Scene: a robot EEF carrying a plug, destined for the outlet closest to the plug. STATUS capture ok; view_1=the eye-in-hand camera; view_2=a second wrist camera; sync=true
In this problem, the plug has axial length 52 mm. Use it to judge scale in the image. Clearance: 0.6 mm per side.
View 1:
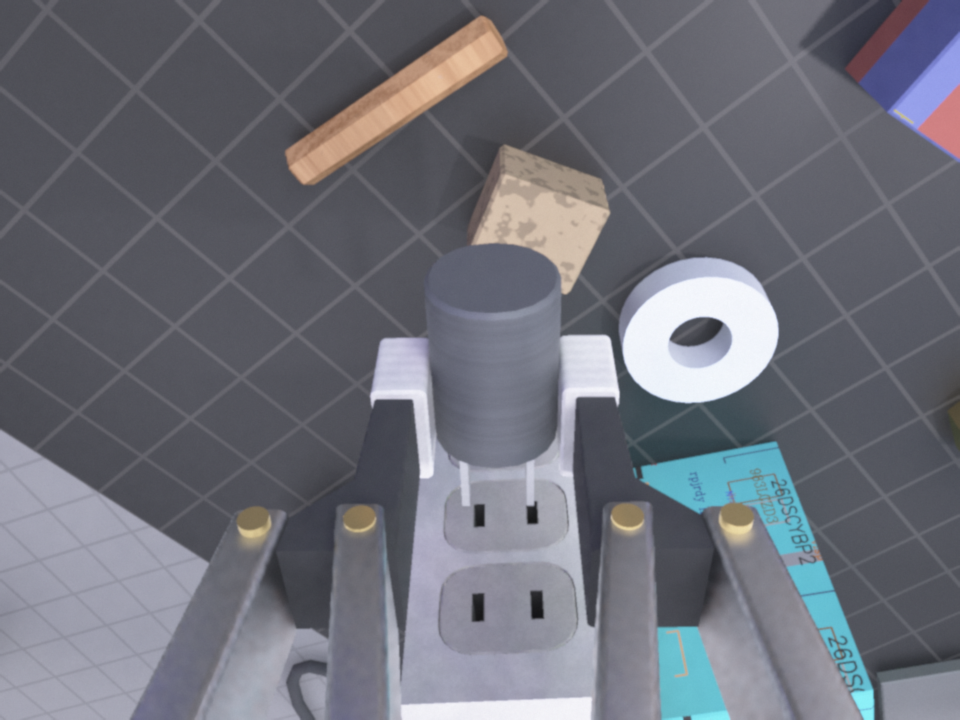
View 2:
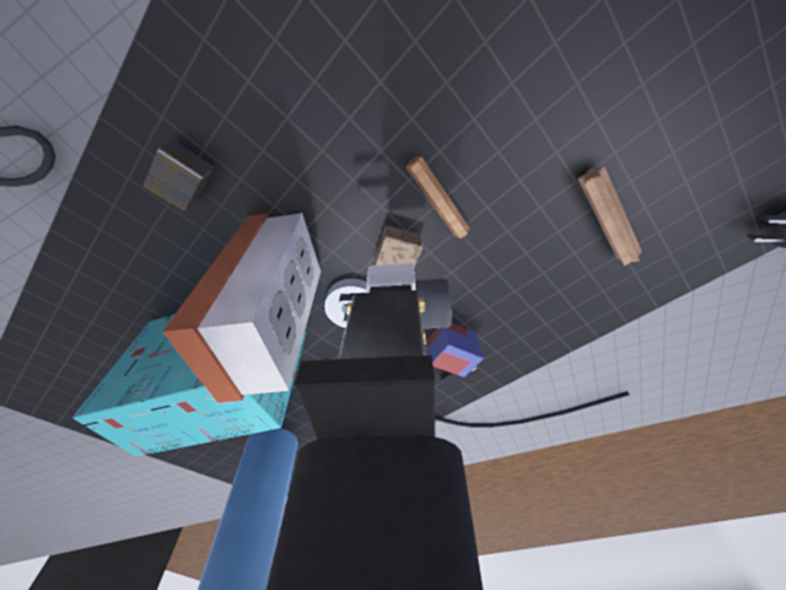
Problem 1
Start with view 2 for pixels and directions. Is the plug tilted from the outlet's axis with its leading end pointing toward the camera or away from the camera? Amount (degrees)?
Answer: toward, 1 degree

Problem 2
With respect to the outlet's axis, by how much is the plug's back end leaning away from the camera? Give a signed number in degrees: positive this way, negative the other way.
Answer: 1

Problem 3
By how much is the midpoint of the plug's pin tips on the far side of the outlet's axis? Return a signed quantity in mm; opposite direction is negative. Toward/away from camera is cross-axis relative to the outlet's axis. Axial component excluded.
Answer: 4

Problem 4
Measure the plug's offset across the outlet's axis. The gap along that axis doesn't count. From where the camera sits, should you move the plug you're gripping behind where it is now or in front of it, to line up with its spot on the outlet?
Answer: In front

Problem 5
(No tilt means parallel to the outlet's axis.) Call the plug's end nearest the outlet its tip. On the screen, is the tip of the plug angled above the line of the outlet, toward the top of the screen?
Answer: Yes

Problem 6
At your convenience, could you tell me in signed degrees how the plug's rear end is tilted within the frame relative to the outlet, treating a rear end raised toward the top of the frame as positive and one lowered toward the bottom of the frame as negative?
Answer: -3°

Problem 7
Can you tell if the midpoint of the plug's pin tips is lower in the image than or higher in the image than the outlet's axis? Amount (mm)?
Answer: higher, 4 mm

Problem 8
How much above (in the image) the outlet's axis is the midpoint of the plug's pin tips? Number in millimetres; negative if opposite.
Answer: 4
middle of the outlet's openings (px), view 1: (507, 605)
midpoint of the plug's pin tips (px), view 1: (498, 495)
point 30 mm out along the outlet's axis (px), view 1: (497, 507)
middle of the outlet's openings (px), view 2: (284, 322)
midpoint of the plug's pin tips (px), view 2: (341, 308)
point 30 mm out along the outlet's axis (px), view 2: (345, 316)
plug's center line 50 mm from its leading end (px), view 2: (444, 303)
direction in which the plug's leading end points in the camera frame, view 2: [-1.00, 0.06, 0.07]
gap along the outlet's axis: 28 mm
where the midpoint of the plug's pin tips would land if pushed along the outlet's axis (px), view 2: (287, 314)
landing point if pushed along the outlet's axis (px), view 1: (506, 584)
